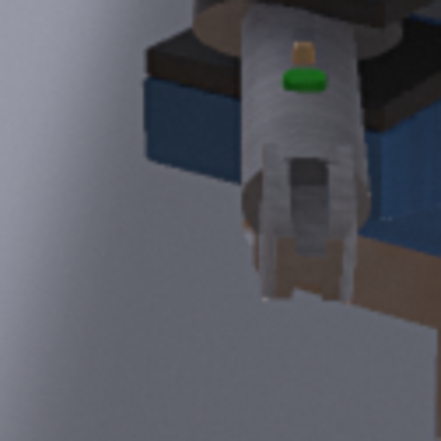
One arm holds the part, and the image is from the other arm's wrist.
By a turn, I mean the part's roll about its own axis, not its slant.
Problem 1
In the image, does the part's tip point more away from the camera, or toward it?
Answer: Toward
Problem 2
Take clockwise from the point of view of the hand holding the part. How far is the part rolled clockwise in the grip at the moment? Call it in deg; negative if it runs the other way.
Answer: -4
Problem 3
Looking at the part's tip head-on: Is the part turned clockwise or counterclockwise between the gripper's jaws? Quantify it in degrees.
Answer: 4° clockwise
